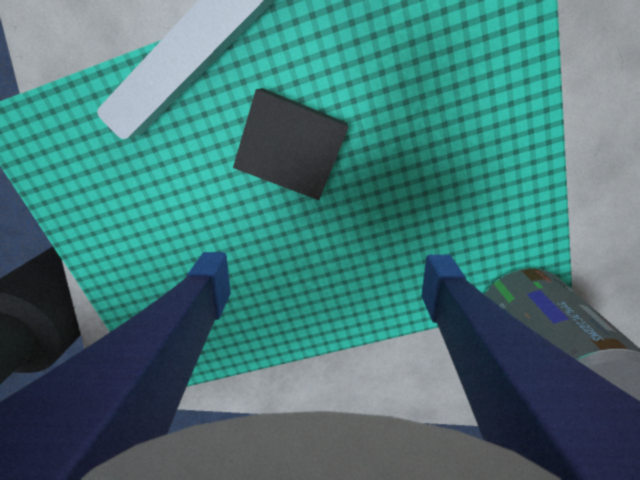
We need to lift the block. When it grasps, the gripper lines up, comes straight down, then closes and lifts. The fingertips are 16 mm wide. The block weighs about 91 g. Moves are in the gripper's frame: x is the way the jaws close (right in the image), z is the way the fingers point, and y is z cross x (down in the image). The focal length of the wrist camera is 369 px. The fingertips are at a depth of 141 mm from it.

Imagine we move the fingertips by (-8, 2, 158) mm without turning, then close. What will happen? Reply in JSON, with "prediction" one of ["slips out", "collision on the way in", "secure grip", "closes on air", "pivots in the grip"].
{"prediction": "collision on the way in"}
